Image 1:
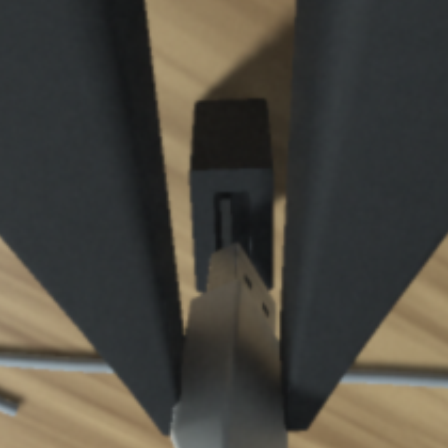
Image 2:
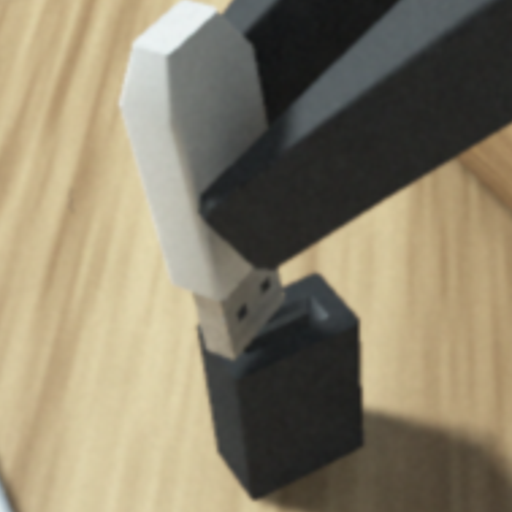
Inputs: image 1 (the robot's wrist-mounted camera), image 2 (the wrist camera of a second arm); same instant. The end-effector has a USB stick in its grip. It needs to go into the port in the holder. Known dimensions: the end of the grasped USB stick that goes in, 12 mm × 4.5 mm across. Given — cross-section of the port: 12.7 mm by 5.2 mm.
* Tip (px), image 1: [244, 279]
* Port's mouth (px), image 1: [233, 233]
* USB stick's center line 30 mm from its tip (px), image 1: [233, 416]
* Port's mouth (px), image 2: [278, 323]
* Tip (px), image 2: [246, 325]
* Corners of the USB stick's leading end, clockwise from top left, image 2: [258, 290], [286, 300], [235, 361], [206, 350]
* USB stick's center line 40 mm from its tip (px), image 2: [184, 64]
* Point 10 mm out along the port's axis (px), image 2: [273, 269]
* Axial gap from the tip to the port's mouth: 4 mm
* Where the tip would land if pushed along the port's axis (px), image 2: [249, 346]
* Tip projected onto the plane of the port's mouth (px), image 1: [244, 265]
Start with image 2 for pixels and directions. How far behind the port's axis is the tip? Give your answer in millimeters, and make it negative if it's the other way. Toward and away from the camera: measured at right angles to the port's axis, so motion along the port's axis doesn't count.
-4
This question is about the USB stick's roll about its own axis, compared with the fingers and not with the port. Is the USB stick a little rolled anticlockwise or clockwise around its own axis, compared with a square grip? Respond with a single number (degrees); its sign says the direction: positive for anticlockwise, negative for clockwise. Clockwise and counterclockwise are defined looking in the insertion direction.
27
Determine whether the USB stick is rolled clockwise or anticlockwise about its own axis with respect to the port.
Anticlockwise
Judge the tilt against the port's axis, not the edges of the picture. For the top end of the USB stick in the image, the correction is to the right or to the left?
right
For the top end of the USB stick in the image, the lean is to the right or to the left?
left
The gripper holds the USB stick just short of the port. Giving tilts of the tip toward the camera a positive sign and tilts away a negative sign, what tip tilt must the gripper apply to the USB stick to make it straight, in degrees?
-2°
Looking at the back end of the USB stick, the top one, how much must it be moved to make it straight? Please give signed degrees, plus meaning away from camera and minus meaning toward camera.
-2°
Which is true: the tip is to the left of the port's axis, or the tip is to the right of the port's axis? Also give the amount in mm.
Left, 4 mm
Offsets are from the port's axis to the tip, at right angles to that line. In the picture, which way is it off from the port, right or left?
left
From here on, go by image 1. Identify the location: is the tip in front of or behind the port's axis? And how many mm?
Behind, 5 mm
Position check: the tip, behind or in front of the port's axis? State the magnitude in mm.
Behind, 5 mm
